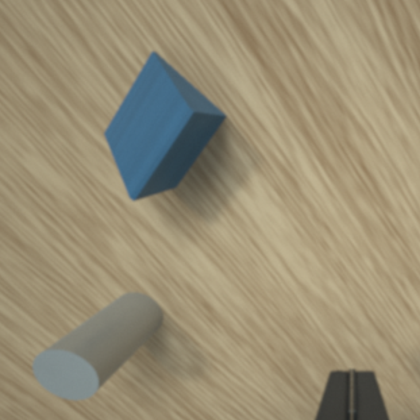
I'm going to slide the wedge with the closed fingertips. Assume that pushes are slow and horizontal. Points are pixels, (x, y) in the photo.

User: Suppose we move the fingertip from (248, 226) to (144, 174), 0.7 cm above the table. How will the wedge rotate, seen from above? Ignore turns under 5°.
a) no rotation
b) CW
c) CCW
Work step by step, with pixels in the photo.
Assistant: In the photo, it goes mostly left.
The center of mass is at (163, 133). Projected to the push's height, it's at (169, 133).
The push's line passes below the center of mass.
Pushing left, below the center of mass, turns it clockwise.
Answer: b
